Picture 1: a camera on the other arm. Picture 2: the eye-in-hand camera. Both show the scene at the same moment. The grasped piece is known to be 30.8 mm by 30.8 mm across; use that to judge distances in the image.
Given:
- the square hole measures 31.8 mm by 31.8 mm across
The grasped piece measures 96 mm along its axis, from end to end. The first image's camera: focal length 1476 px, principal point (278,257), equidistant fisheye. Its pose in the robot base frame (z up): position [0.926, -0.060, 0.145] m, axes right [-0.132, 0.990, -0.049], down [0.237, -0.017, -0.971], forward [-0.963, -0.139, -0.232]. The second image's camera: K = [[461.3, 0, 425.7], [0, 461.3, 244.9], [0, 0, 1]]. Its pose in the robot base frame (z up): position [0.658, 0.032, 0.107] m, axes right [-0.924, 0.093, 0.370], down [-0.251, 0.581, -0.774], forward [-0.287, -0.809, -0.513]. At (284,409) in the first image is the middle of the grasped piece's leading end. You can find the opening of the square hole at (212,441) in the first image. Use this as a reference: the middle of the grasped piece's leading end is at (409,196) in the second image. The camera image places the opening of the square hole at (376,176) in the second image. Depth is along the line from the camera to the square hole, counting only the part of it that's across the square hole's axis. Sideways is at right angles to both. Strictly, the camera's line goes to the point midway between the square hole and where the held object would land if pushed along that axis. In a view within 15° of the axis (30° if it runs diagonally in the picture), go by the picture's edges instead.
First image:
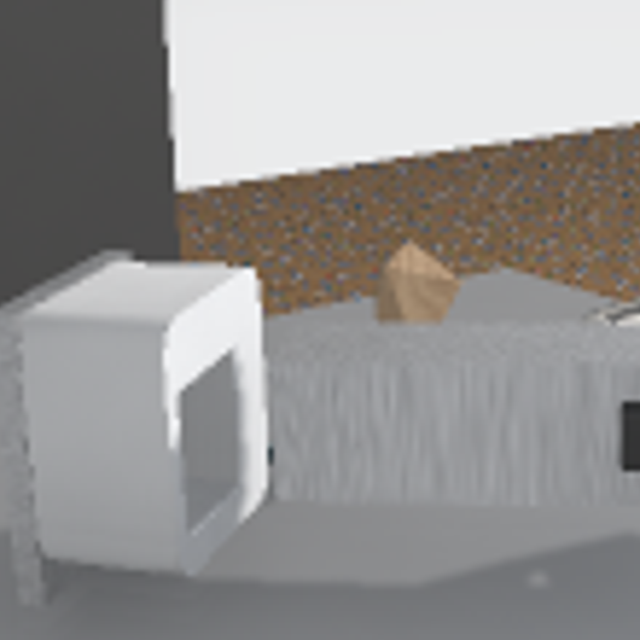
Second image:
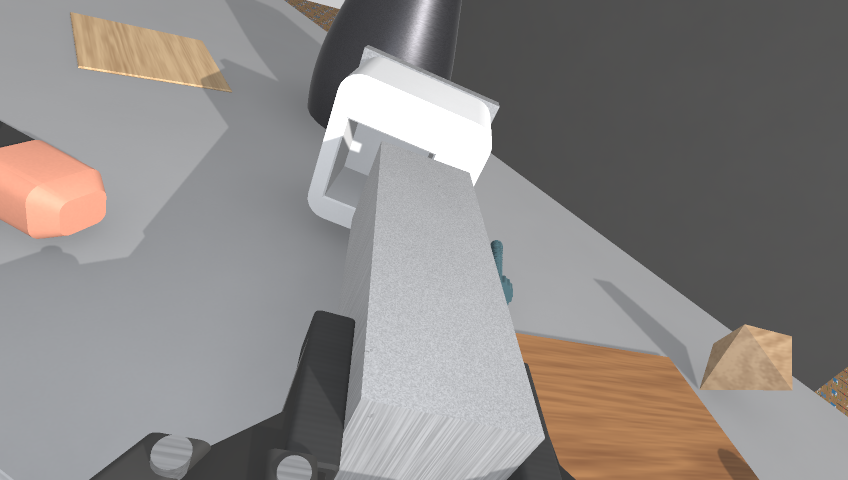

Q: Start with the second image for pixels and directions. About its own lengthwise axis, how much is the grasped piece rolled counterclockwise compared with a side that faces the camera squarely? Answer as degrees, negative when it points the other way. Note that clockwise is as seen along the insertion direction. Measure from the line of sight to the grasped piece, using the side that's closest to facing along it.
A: -23
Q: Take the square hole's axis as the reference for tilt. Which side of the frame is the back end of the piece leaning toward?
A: Right
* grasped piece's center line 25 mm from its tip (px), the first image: (398,411)
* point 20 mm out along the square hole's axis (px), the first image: (300,448)
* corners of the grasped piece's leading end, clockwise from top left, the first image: (293,323), (299,450), (275,500), (268,362)
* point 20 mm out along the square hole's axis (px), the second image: (365,200)
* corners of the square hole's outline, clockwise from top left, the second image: (347,119), (433,155), (402,227), (323,196)
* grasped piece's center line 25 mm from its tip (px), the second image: (411,237)
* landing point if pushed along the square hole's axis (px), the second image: (413,181)
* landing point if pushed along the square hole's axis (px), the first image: (233,405)
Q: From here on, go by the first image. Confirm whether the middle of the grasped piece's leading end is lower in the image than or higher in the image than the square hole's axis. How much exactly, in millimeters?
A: 8.1 mm higher
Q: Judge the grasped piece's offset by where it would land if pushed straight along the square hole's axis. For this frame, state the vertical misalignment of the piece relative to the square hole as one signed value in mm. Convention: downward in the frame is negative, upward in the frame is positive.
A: +8.1 mm
